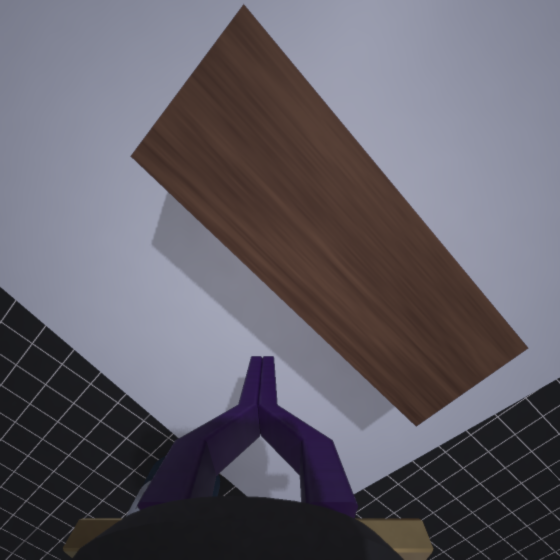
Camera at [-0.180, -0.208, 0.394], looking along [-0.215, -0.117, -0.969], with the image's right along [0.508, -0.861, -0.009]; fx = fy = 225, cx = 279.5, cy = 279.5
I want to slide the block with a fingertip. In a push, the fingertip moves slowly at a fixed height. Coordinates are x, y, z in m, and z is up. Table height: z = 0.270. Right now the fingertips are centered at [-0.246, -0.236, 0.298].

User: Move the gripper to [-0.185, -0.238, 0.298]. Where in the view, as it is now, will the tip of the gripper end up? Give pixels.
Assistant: [337, 269]

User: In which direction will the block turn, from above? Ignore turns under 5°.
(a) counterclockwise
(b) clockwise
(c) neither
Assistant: c

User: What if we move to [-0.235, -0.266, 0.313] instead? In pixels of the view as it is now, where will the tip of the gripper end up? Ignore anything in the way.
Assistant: [332, 405]

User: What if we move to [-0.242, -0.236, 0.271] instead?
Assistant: [270, 338]
